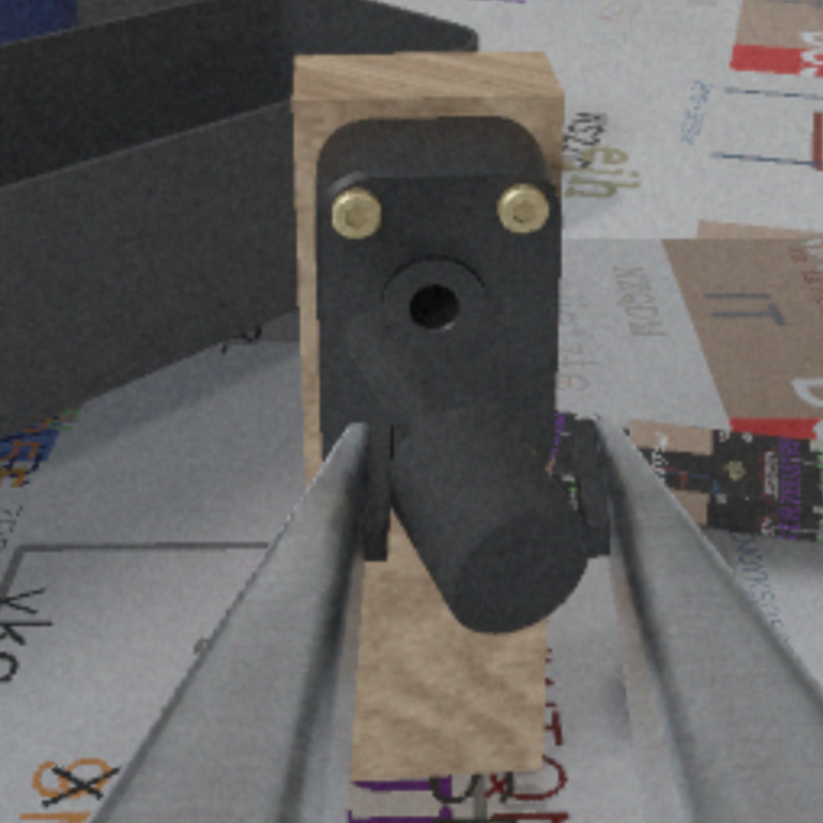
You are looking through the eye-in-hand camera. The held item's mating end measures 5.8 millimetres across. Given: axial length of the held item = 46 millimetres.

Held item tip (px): x=360, y=326
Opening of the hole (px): x=434, y=308
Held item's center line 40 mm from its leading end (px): x=496, y=533
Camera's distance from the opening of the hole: 18.8 cm
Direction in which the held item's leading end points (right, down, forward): [-0.40, -0.38, 0.83]
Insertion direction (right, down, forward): [-0.09, -0.32, 0.94]
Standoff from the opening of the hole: 8 mm
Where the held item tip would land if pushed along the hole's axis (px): x=359, y=295
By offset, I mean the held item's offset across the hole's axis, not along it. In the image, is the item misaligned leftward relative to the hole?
Yes
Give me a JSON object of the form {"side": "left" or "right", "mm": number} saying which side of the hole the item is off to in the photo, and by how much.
{"side": "left", "mm": 10}
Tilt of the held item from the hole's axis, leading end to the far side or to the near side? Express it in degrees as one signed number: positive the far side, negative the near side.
-7
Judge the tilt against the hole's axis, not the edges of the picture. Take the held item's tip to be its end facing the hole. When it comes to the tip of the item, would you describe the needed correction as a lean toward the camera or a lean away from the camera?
Away
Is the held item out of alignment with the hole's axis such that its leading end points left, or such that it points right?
Left
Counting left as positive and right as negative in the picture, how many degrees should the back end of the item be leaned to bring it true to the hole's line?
18°
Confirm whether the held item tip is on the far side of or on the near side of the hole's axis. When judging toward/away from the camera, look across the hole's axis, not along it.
Near side
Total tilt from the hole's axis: 20 deg
